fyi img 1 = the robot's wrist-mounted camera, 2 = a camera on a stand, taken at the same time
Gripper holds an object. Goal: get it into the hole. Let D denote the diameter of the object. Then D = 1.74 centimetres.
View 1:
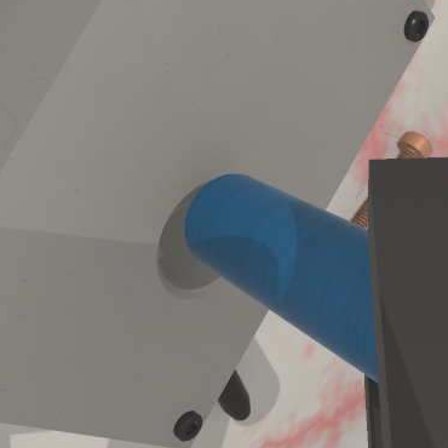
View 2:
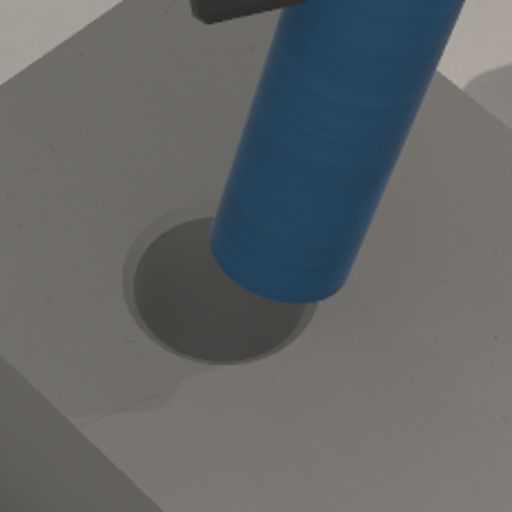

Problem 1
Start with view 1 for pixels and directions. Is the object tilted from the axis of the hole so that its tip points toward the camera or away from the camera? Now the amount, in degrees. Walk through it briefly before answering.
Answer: If it were straight, the object would be seen about 49° from end-on
It's seen about 34° from end-on
Its tail end leans 49 - 34 = 15° toward the camera, so its tip points away from the camera
So: away, 15°
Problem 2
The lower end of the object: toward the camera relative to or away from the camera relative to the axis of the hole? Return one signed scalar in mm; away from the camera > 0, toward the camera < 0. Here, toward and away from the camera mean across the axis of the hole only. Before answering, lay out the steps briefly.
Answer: View 1: tip at [230, 222], hole at [210, 240]
View 2: tip at [280, 250], hole at [221, 281]
Let g be the gap along the axis, d the offset away from view 1's camera, and s the offset downward in view 1
s ≈ -4.4 mm
In view 1 it looks 1.3 mm out along the axis: 0.75 g + 0.66 d + 0.01 s = 1.3
In view 2 it looks 4.2 mm out along the axis: 0.58 g - 0.61 d + 0.54 s = 4.2
Solving: g = 6.1 mm, d = -4.9 mm
So: -4.9
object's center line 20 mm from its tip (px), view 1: [293, 257]
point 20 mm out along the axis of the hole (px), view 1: [287, 285]
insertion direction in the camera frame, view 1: [-0.73, -0.39, 0.56]
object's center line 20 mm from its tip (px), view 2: [329, 117]
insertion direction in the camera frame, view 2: [-0.02, 0.42, 0.91]
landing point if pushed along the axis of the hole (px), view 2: [275, 281]
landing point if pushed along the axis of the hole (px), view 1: [206, 209]
